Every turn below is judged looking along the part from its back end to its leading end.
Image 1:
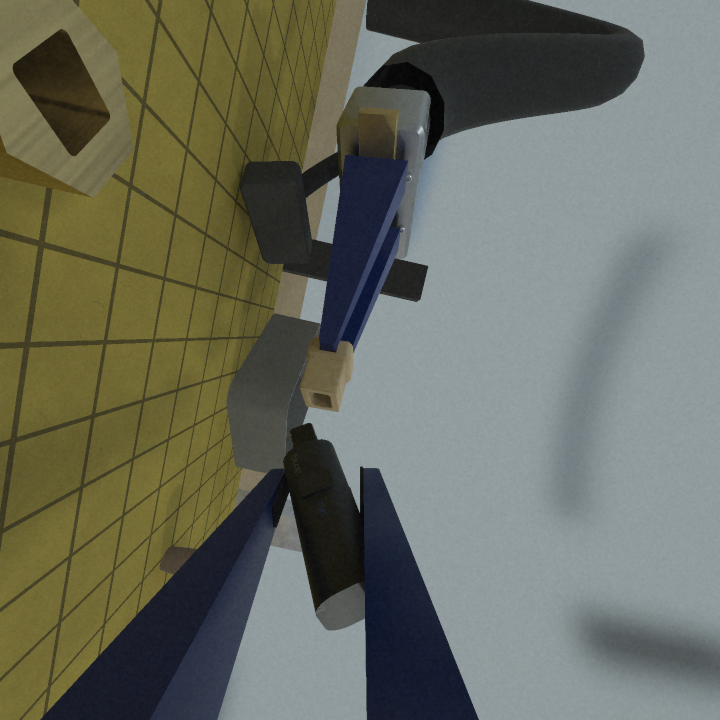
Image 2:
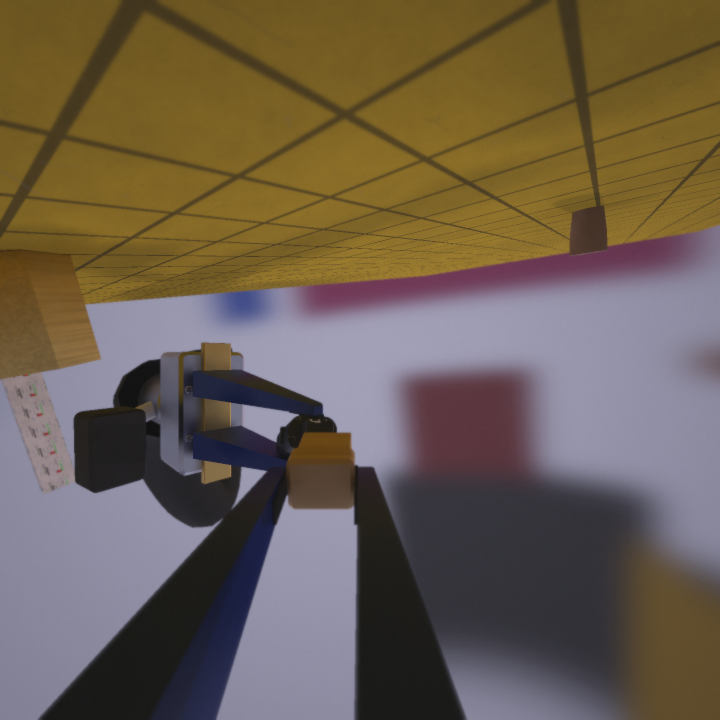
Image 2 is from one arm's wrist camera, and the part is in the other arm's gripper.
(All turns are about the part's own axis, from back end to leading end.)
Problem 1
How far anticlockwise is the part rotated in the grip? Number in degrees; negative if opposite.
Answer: 8
